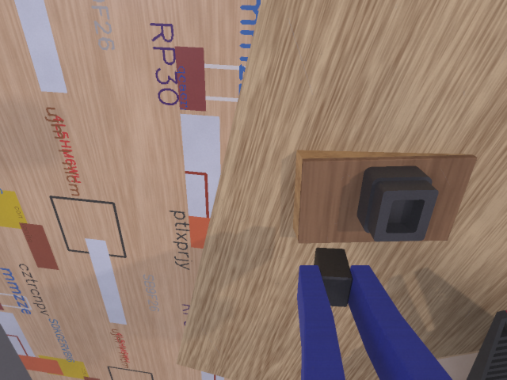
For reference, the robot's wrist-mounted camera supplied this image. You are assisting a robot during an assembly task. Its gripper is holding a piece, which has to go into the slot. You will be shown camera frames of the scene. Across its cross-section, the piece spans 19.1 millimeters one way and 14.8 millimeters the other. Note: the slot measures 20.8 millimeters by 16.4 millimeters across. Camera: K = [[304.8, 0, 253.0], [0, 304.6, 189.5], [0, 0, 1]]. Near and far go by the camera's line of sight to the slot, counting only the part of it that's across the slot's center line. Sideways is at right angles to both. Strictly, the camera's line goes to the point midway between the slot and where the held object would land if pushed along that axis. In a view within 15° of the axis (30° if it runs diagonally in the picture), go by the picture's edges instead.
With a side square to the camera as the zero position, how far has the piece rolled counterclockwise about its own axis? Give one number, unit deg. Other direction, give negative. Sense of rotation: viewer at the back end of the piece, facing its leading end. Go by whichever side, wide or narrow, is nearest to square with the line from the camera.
-15.0
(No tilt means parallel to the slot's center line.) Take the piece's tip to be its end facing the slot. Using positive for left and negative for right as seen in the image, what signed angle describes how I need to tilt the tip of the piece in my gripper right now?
3.9°
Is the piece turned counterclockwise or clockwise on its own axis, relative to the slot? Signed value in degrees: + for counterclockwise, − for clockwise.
-1.4
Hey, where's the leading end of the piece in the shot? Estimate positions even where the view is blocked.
(328, 261)
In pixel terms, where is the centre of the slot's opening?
(404, 217)
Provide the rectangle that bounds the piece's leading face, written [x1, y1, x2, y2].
[313, 247, 342, 274]
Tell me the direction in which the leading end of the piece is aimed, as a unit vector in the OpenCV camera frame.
[0.08, -0.48, 0.87]
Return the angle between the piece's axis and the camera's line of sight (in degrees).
42.6
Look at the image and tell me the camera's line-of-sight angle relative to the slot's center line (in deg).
42.1
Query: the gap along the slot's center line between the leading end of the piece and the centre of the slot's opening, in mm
8.8
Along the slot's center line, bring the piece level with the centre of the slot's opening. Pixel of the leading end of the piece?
(324, 250)
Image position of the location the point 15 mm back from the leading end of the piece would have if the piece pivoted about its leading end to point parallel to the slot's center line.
(334, 282)
